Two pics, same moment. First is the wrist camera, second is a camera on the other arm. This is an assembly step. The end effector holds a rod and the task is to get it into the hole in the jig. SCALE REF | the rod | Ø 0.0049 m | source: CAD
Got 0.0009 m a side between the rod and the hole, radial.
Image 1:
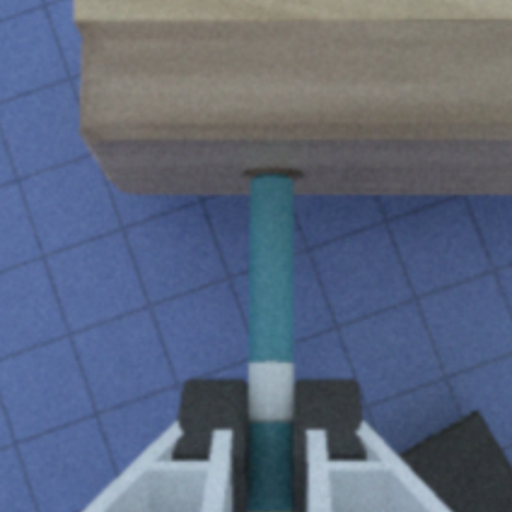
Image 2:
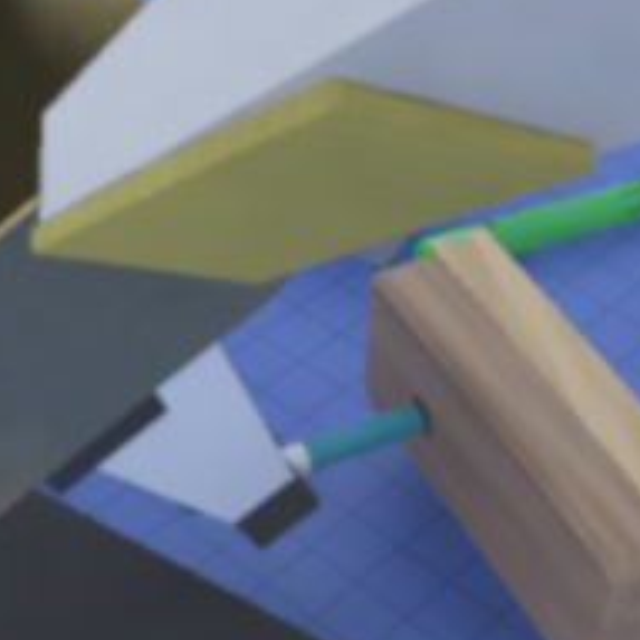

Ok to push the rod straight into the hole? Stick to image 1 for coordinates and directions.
Yes. It's lined up and straight, so slide it straight in.
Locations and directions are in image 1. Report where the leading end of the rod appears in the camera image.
(271,176)
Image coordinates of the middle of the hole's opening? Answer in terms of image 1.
(273,175)
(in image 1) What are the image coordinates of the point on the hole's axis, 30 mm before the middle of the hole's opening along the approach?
(272,447)
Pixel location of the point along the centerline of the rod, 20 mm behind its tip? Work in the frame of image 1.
(271,356)
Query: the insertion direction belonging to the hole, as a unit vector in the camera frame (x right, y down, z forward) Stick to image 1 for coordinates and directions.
[0.00, -0.99, 0.17]
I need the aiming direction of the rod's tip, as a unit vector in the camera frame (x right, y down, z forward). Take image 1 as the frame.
[0.00, -0.98, 0.17]
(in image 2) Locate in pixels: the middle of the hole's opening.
(420,417)
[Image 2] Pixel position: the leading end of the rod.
(418,417)
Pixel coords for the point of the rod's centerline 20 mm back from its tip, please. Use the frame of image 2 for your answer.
(308,456)
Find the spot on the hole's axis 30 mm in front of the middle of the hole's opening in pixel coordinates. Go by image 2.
(252,477)
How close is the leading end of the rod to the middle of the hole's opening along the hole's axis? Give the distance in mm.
0.2 mm
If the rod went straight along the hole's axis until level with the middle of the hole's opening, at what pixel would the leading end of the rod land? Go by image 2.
(419,417)
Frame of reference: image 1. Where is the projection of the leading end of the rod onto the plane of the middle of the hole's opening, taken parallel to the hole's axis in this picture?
(271,175)
